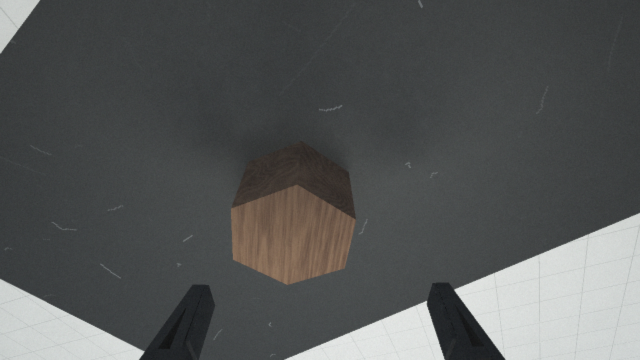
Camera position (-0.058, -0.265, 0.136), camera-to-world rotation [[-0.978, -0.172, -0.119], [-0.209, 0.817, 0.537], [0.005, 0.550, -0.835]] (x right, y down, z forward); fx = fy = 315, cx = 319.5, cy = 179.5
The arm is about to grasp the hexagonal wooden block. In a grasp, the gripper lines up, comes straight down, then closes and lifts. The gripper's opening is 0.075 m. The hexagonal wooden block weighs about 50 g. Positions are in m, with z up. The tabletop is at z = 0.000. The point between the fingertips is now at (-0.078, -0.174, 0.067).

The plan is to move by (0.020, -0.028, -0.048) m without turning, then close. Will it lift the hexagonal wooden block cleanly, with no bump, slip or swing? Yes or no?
No

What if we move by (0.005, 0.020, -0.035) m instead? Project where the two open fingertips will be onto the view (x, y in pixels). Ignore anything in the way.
(222, 256) and (381, 254)

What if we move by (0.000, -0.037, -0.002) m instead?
(217, 210) and (476, 208)

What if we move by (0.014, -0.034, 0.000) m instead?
(163, 215) and (428, 212)

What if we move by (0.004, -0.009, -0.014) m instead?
(211, 245) and (416, 243)
